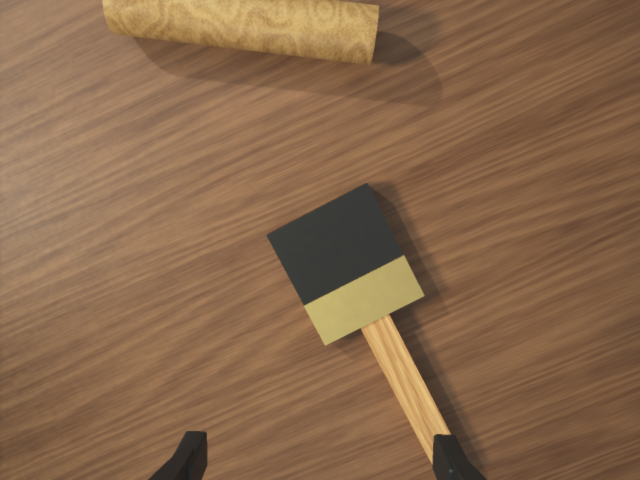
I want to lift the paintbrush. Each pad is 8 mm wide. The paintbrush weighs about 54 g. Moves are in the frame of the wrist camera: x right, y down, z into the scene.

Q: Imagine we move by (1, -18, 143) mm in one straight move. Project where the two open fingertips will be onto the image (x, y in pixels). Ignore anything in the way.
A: (266, 311) and (376, 312)

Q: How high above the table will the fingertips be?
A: 0 mm

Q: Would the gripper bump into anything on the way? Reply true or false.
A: true
